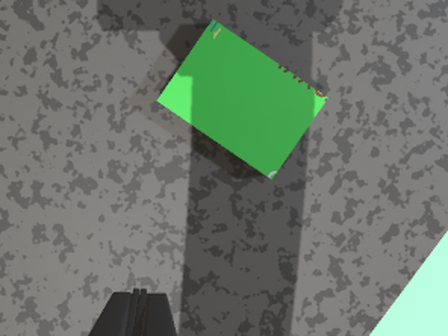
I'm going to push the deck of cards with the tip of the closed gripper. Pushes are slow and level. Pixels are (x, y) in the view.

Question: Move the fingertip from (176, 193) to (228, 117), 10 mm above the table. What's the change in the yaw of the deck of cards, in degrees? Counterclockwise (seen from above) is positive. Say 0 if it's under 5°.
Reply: 0
